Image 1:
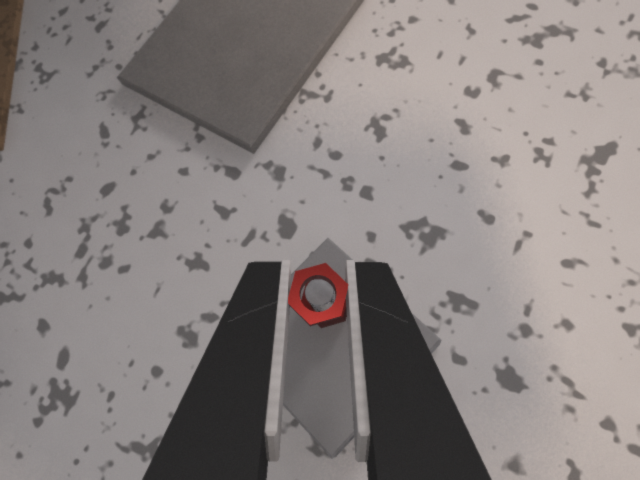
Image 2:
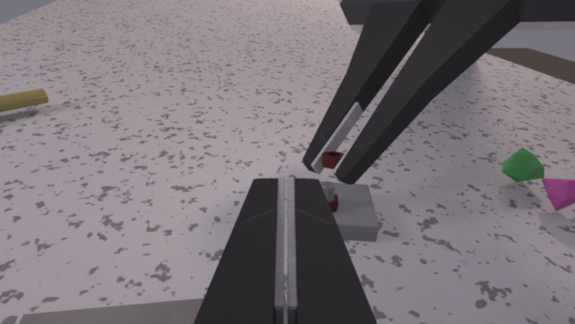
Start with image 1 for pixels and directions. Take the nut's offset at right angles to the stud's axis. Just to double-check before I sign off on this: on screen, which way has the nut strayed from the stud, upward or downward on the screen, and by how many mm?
Downward, 2.9 mm
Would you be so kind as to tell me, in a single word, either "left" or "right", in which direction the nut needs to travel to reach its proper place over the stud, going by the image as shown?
left
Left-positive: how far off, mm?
-0.9 mm
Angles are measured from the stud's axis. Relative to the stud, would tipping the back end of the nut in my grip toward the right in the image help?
No
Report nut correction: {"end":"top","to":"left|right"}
{"end":"top","to":"left"}
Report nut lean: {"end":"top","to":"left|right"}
{"end":"top","to":"right"}
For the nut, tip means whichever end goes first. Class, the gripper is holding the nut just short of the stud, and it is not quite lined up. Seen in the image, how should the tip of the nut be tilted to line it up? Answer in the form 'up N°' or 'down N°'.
down 7.1°
